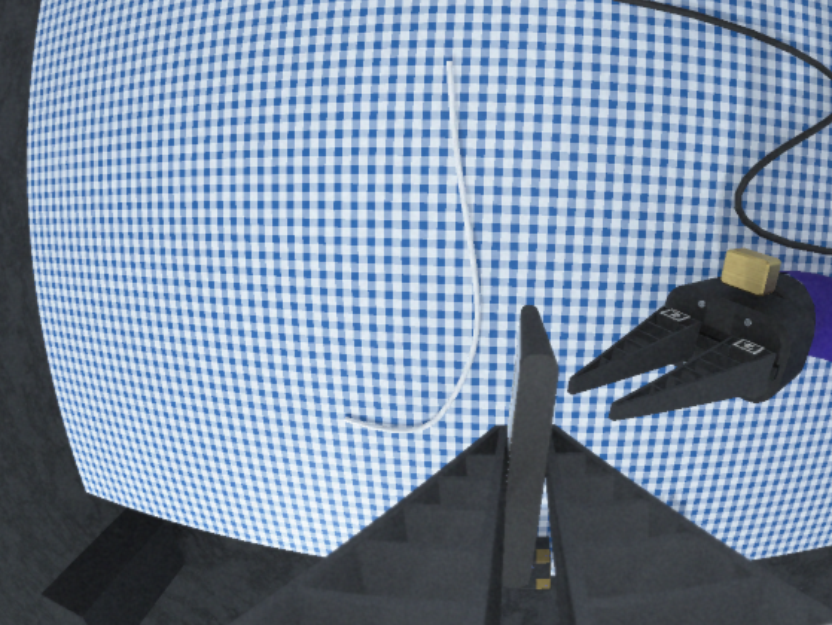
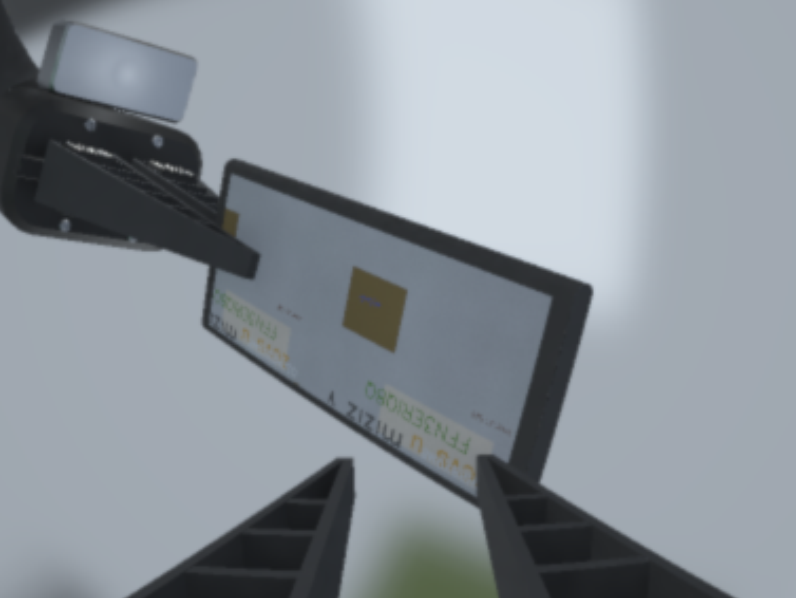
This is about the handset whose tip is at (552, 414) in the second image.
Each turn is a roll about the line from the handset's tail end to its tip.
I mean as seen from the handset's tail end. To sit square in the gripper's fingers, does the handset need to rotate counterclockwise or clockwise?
Counterclockwise
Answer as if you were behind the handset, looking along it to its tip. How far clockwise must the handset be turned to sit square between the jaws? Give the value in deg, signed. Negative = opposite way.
-8
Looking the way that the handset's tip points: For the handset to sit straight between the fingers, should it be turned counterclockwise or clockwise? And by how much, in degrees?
Counterclockwise, 8 degrees
